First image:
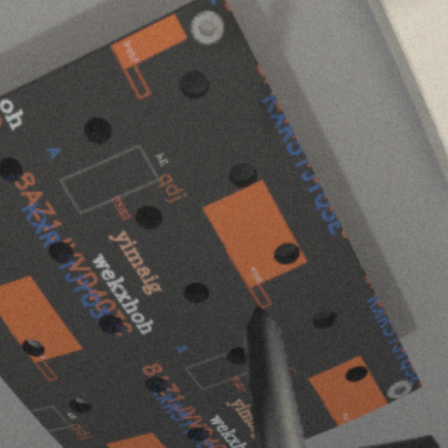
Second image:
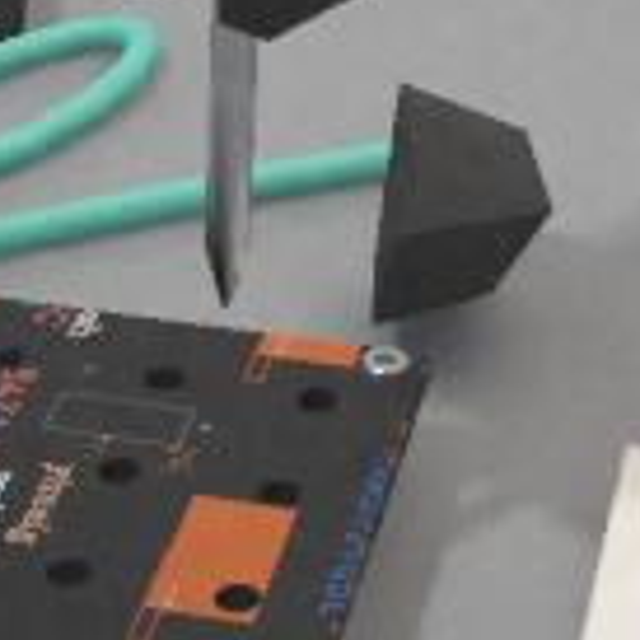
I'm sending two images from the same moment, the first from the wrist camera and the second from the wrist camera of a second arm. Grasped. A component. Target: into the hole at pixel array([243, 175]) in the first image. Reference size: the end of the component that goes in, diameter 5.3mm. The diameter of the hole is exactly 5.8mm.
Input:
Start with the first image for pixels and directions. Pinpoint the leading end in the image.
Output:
(258, 307)

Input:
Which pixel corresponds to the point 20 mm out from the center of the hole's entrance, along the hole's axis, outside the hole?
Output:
(252, 218)

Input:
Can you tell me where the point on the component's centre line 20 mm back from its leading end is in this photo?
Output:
(270, 382)

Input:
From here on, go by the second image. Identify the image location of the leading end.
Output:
(225, 307)

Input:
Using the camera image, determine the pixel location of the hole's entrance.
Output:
(279, 493)

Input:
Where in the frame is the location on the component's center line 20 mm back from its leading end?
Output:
(230, 154)

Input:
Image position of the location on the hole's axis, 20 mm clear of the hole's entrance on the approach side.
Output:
(279, 365)

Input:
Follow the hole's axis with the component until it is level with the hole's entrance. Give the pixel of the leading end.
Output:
(229, 529)

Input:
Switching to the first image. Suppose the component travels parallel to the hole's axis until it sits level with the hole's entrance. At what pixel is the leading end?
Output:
(242, 217)

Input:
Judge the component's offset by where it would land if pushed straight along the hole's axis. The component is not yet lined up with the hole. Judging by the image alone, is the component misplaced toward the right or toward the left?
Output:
Toward the left

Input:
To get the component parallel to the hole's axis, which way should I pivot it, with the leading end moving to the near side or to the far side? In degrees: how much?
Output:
5° to the near side

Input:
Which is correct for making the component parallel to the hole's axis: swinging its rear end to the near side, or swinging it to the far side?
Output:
Far side

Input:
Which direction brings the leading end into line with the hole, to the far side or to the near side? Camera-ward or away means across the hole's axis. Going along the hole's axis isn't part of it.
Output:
Near side

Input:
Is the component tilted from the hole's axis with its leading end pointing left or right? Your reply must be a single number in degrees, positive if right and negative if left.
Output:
0

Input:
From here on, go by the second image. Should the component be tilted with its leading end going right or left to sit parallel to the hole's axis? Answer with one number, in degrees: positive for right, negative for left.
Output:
+2

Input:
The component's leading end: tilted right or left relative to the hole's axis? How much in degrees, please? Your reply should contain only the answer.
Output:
2° left

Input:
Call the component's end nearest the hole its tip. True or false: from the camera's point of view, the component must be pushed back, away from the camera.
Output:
True

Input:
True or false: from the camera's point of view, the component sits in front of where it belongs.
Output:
True
